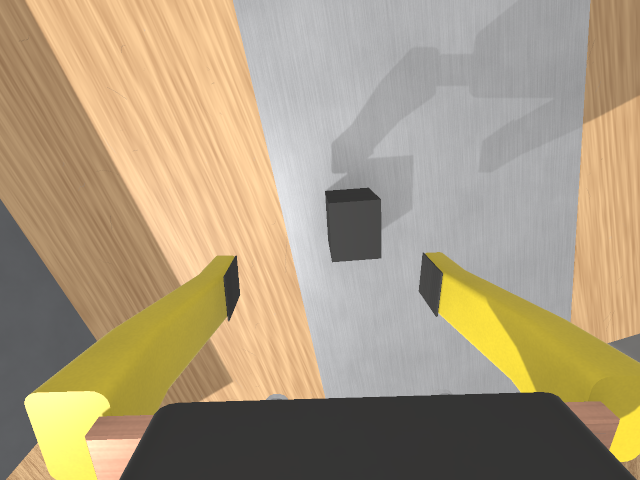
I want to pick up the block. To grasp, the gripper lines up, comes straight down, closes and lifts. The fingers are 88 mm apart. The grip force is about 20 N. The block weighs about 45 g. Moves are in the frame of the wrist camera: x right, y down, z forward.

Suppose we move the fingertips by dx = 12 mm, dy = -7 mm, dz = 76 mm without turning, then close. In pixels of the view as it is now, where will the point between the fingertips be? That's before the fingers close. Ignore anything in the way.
(343, 252)

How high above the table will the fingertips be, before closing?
15 mm

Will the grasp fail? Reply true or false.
false

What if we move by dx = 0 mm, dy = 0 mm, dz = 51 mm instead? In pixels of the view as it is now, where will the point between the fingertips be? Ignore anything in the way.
(327, 265)

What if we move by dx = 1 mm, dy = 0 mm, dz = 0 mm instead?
(332, 273)
